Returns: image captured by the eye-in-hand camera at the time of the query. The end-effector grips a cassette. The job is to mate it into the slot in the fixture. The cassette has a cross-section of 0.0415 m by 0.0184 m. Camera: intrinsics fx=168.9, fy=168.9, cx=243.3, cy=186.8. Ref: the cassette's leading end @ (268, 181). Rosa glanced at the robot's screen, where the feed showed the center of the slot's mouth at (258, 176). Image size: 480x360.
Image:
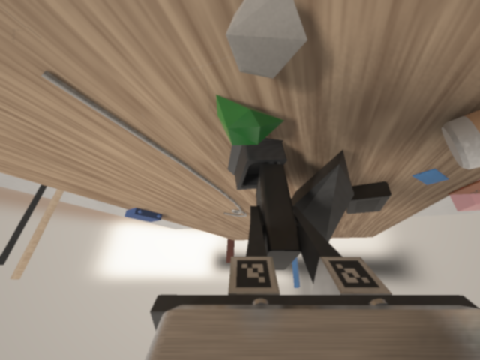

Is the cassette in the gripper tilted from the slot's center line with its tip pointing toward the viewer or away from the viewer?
Away

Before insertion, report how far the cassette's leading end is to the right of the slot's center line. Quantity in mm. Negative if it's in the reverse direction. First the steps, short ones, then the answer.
Tip at (268, 181), slot at (258, 176)
Gap along the axis ≈ 6.8 mm
Pushed straight in, it lands at (266, 174)
Its miss has a component of 8.5 px to the right
Scale that way ≈ 1.16 px/mm
Offset = 8.5 / 1.16 = 7.3 mm
Answer: 7.3

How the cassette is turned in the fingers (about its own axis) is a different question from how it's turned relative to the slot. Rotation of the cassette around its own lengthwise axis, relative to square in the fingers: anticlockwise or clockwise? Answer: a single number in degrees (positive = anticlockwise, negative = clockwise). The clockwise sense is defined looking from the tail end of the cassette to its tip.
-2

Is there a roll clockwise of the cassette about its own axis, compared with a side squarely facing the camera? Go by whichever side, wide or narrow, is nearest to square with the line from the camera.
Yes

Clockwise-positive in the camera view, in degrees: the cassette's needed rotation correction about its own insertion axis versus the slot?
7°

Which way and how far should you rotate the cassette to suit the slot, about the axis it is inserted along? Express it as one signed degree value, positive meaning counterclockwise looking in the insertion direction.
-7°

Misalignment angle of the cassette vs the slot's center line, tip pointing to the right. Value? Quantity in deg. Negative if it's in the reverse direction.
5

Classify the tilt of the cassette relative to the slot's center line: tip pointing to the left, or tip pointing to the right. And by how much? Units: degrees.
Right, 5°
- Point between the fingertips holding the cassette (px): (272, 211)
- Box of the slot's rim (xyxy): [242, 162, 279, 187]
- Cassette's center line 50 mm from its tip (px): (275, 238)
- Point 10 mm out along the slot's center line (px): (260, 187)
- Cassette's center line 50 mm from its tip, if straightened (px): (282, 242)
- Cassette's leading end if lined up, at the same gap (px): (260, 183)
